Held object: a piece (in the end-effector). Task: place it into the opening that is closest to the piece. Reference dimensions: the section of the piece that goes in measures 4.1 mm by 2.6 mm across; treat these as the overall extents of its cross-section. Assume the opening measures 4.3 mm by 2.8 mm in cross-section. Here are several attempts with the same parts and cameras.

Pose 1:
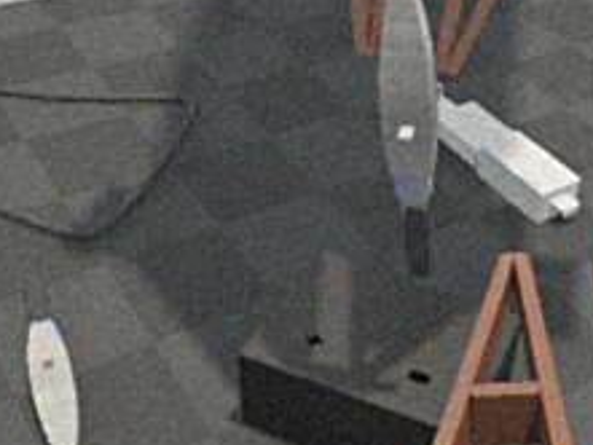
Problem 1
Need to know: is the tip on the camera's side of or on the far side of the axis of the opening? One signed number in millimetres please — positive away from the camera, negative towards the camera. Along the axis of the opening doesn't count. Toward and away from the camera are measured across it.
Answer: -3.2

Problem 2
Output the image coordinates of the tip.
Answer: (420, 271)

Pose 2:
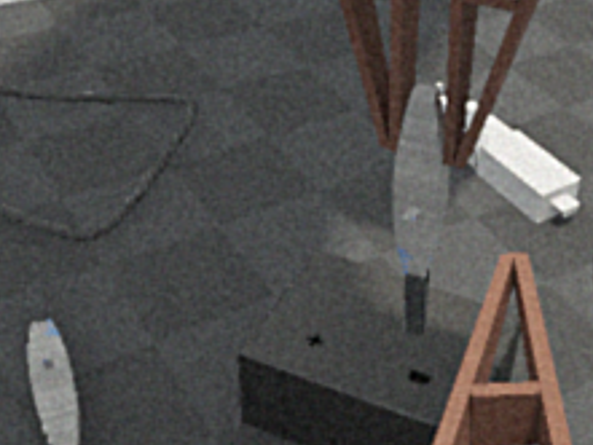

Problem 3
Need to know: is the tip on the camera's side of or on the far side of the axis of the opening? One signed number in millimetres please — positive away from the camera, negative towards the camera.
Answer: 1.0

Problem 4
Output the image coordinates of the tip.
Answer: (413, 329)

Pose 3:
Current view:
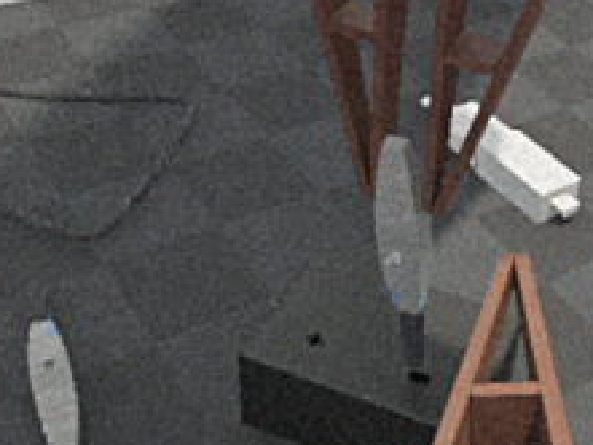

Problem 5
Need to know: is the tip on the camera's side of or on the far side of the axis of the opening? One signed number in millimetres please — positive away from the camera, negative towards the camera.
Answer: 0.7

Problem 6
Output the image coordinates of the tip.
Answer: (415, 362)

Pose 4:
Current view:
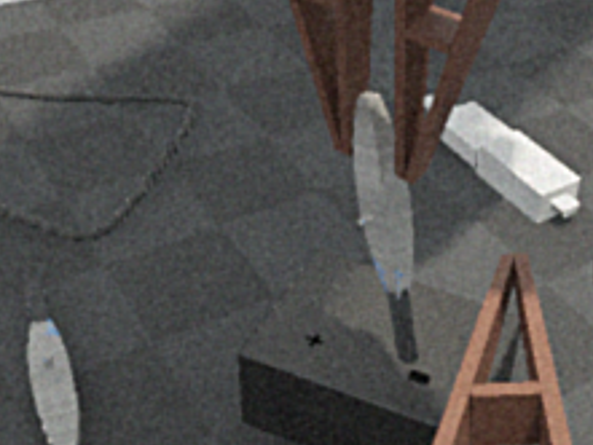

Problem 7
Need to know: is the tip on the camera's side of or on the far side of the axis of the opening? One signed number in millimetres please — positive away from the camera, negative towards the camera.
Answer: -1.4

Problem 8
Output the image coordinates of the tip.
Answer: (408, 358)

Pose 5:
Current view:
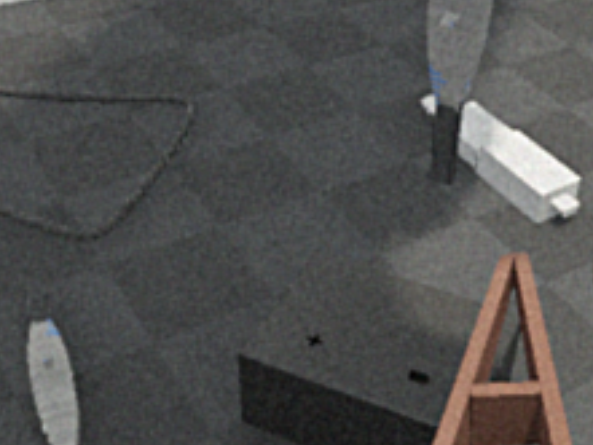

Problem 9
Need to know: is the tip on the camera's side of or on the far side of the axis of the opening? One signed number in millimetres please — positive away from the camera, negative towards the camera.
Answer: 0.0

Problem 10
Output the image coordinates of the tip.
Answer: (441, 179)

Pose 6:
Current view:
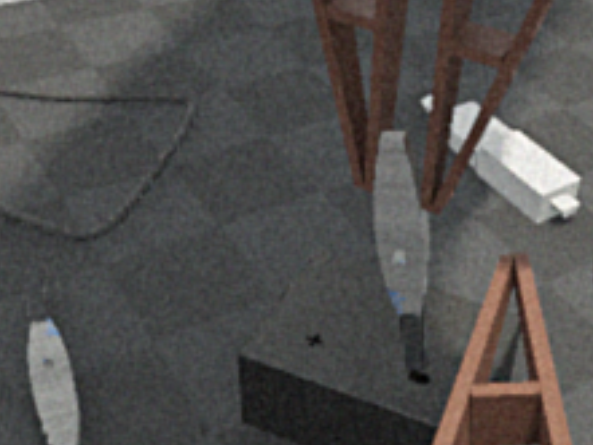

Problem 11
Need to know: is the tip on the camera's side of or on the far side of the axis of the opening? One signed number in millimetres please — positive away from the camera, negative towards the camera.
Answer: -3.0

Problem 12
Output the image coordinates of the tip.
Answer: (416, 364)

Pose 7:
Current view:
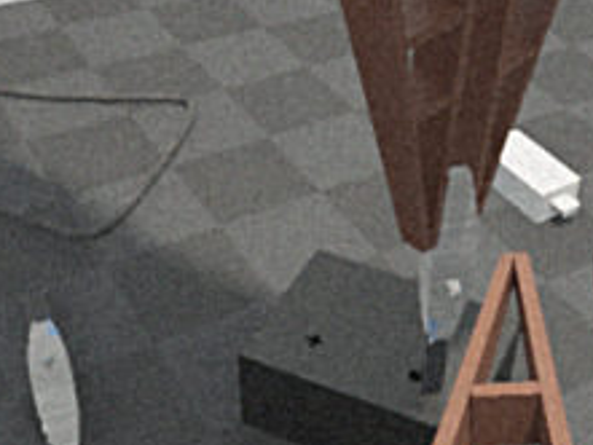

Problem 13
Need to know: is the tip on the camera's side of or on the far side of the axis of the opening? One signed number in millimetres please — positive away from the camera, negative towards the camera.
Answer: -2.4

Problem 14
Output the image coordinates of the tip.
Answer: (431, 388)

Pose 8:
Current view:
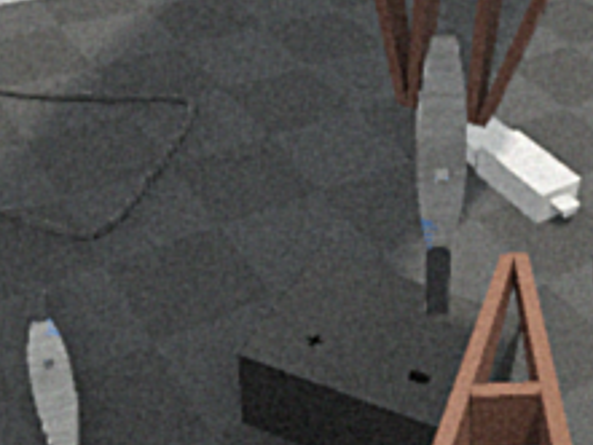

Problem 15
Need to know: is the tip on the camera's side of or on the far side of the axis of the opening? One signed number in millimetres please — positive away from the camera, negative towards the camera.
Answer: -2.2

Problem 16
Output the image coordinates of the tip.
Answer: (436, 310)
